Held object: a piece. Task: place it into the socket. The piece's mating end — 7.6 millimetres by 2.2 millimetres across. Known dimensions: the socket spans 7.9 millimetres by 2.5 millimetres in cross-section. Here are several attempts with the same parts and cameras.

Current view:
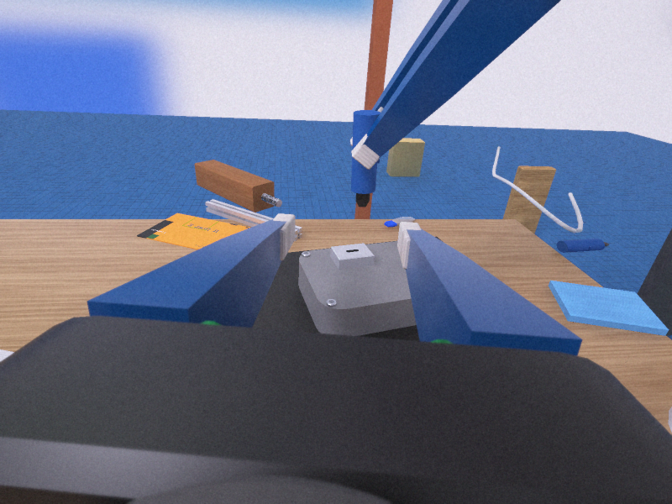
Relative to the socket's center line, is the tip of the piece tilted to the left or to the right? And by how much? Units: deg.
2° right
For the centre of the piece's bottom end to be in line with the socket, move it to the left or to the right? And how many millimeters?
3.3 mm left
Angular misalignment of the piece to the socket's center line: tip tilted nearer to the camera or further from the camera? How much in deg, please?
5° further
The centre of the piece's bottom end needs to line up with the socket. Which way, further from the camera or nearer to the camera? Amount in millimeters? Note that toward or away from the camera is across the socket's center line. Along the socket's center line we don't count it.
1.6 mm nearer
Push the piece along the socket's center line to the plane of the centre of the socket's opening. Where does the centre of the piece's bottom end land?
(358, 250)

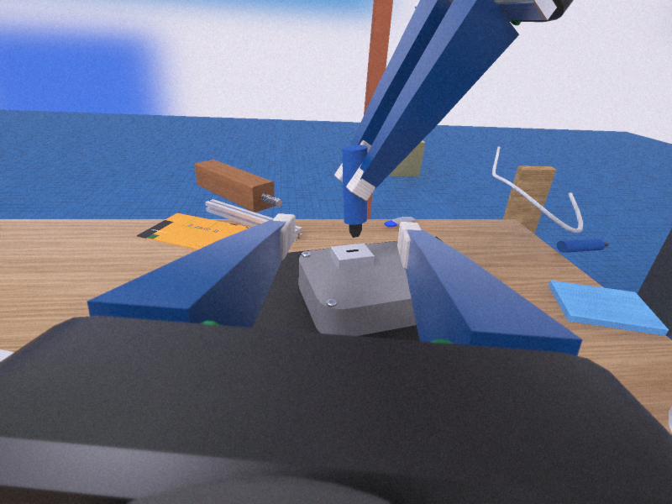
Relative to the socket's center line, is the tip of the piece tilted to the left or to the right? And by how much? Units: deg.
5° right
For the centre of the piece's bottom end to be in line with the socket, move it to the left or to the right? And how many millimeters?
1.2 mm left
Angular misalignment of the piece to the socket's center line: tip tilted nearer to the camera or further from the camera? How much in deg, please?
1° further
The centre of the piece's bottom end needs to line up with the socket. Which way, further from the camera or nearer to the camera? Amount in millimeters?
1.9 mm further
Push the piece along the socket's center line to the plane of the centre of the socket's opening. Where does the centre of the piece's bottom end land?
(354, 252)

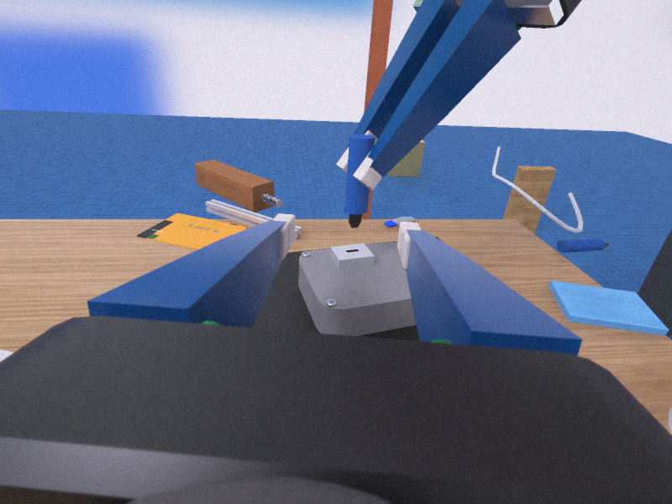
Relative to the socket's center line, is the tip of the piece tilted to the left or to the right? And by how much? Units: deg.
0°
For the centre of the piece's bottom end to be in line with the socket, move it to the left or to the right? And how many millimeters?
0.0 mm
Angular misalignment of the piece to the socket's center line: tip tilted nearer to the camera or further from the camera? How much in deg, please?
0°
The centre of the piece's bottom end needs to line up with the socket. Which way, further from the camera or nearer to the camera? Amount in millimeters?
0.0 mm
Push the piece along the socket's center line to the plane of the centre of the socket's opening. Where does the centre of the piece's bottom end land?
(352, 250)

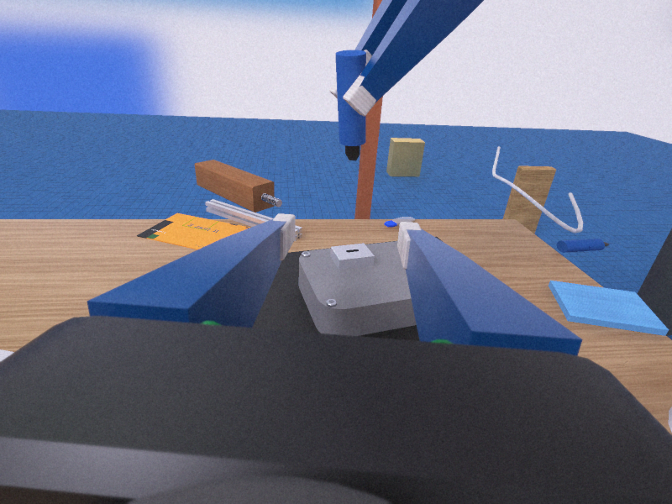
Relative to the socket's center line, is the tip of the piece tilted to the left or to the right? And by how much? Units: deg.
5° right
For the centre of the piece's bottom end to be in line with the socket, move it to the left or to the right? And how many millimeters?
3.9 mm right
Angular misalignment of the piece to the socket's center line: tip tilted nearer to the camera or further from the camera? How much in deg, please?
13° further
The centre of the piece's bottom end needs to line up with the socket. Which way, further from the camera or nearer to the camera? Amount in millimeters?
1.3 mm further
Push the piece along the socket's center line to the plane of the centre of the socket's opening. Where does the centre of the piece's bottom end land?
(345, 251)

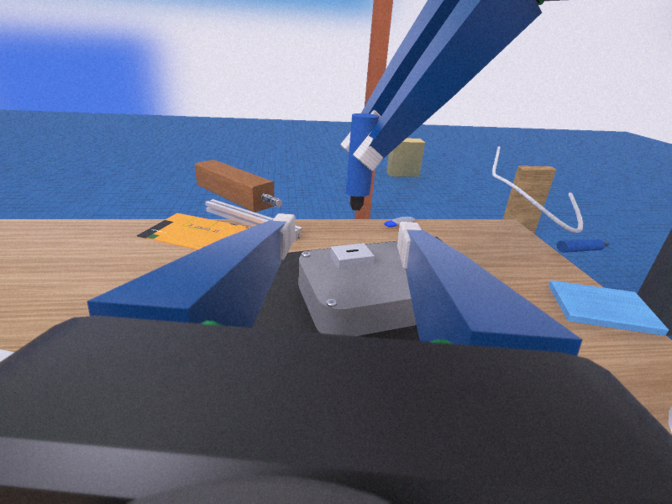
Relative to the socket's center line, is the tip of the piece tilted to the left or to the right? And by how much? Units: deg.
1° left
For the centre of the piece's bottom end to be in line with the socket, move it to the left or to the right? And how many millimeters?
0.1 mm left
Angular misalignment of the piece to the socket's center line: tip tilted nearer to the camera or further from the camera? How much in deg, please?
2° further
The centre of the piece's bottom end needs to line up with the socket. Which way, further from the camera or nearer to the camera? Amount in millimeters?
0.0 mm
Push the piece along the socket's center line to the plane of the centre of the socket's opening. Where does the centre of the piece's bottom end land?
(352, 250)

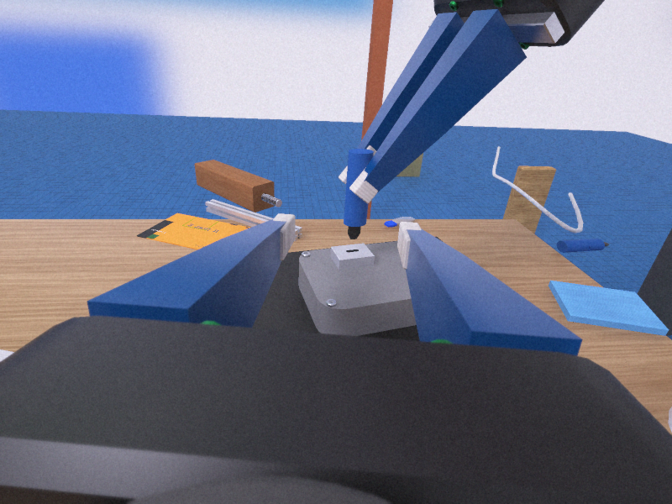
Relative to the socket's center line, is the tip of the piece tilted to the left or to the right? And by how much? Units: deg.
0°
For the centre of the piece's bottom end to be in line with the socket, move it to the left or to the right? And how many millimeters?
0.0 mm
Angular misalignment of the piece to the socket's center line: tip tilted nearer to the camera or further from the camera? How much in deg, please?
0°
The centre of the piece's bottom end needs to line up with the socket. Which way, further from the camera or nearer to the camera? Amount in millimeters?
0.0 mm
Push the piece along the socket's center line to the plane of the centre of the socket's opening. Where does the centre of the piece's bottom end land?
(352, 250)

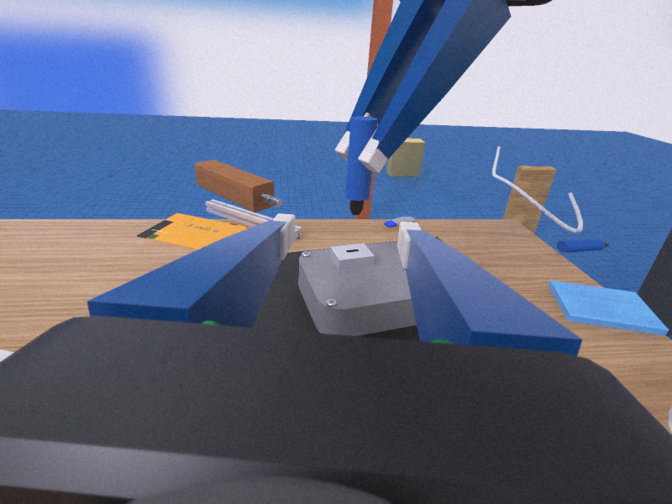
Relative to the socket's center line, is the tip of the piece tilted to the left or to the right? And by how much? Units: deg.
0°
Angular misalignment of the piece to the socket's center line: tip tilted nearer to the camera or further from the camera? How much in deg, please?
0°
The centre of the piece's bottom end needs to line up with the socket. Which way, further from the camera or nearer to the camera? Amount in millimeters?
3.7 mm further
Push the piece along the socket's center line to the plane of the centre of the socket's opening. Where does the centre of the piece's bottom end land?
(352, 253)

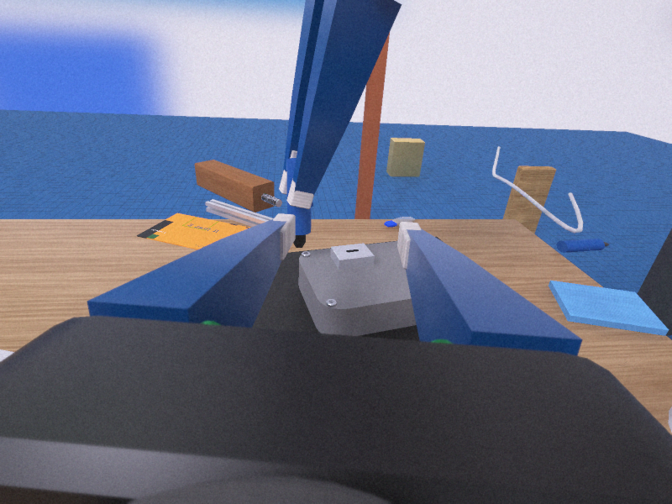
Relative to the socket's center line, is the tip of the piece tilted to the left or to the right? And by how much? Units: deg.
0°
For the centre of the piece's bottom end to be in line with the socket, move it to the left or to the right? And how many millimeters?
31.1 mm right
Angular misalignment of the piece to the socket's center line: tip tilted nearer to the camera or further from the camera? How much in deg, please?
1° nearer
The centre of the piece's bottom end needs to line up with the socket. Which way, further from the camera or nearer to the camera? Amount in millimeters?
2.1 mm further
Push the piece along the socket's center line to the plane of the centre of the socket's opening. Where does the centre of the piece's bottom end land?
(299, 249)
